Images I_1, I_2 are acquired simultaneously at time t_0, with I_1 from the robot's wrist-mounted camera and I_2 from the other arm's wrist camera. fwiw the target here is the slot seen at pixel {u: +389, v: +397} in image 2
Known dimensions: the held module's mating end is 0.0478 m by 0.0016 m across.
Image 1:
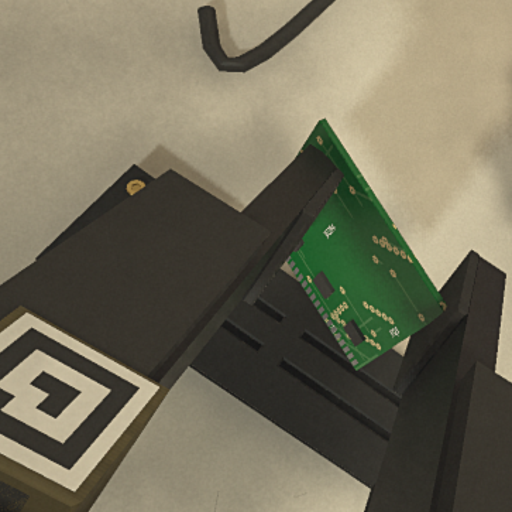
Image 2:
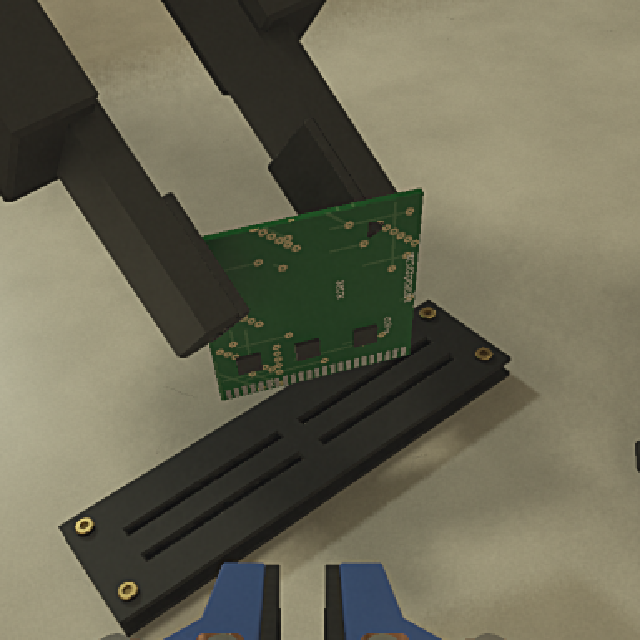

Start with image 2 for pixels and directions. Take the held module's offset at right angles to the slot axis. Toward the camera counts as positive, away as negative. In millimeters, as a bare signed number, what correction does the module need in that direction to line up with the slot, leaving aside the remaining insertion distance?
-17

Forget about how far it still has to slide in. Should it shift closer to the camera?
No

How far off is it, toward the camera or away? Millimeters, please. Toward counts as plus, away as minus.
+17 mm

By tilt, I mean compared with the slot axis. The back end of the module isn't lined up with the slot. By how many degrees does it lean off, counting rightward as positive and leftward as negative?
+3°

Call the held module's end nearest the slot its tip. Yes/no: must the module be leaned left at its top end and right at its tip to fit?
yes

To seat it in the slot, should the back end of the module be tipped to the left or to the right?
left

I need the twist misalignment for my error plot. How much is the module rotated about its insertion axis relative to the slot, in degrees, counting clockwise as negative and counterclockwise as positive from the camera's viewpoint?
-22°

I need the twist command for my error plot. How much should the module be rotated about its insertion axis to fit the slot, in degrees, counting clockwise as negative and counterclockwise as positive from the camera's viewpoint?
22°

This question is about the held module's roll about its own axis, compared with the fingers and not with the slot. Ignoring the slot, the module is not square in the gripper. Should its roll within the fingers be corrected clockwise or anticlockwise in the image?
Anticlockwise

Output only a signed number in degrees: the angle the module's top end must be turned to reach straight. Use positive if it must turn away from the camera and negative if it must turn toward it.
8

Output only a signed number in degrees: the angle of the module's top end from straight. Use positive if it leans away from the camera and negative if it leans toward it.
-8

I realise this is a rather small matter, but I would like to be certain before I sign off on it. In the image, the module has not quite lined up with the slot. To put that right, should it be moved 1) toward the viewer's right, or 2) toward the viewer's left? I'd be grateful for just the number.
1

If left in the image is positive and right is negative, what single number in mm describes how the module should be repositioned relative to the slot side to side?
-19 mm

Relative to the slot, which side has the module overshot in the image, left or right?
Left
